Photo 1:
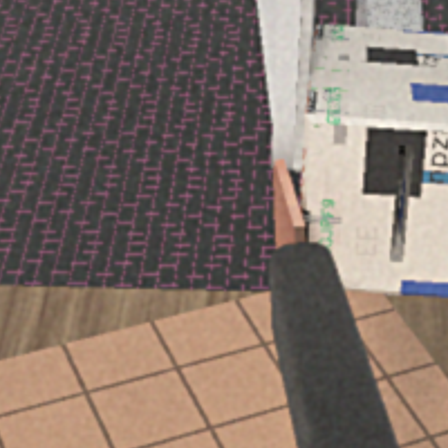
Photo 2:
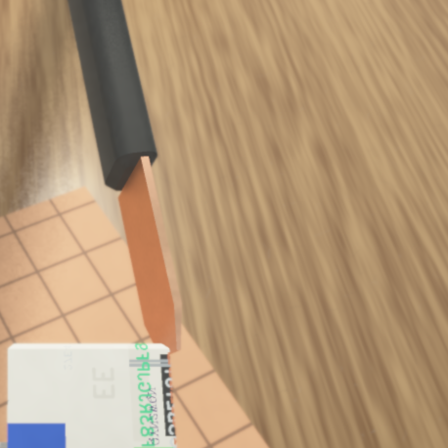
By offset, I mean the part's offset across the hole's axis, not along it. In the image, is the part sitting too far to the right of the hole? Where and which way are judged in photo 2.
Yes
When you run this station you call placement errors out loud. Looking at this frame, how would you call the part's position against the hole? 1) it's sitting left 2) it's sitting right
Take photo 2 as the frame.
2
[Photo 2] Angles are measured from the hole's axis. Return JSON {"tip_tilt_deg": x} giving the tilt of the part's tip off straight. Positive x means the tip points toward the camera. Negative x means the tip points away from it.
{"tip_tilt_deg": -2.1}
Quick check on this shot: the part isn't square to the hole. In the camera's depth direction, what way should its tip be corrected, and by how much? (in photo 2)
Toward the camera, 2.1°
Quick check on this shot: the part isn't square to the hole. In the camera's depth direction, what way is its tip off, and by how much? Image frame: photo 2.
Away from the camera, 2.1°
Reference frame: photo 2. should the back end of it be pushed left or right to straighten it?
right
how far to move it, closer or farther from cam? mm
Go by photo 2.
closer, 4.5 mm
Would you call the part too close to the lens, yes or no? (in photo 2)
No
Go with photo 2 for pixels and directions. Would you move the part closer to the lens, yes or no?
Yes
